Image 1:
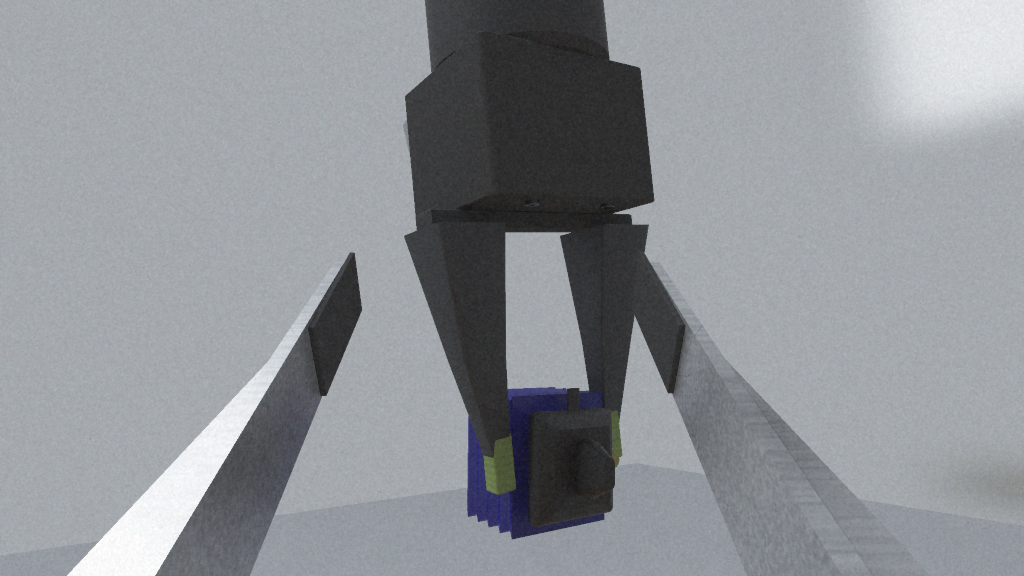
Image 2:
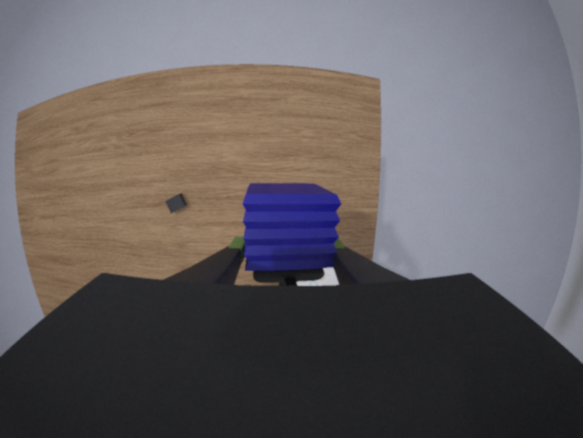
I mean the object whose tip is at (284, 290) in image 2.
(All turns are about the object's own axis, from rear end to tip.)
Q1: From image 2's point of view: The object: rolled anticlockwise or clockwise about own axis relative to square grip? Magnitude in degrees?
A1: 7 degrees anticlockwise

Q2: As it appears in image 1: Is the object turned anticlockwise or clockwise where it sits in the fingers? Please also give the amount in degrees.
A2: 7 degrees clockwise

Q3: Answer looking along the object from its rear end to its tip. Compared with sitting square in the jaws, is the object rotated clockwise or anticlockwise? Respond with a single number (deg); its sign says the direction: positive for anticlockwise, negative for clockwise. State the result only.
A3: 7

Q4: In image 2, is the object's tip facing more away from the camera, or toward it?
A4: away
